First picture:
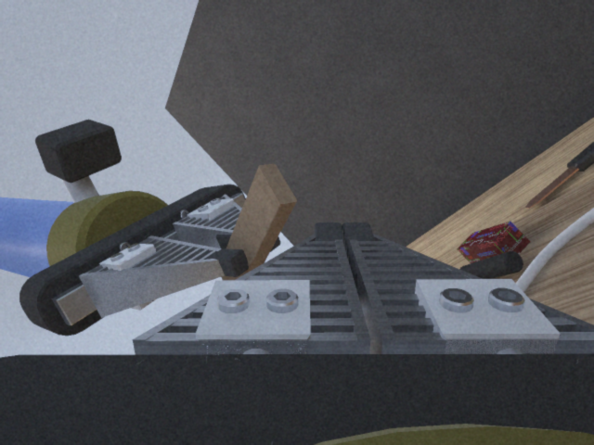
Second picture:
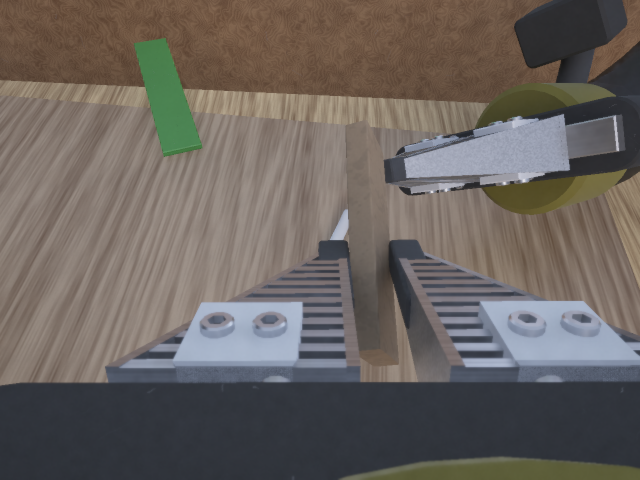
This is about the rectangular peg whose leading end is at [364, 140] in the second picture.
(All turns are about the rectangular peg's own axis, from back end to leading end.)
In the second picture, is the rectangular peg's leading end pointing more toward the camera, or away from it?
away
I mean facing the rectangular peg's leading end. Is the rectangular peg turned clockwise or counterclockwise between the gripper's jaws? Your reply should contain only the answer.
clockwise
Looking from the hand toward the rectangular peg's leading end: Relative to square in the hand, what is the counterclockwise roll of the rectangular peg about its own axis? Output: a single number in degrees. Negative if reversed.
21
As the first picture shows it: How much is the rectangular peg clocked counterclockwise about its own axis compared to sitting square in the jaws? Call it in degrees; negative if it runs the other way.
-21
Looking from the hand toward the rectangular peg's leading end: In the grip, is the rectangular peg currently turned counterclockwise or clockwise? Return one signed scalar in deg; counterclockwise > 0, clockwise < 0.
21
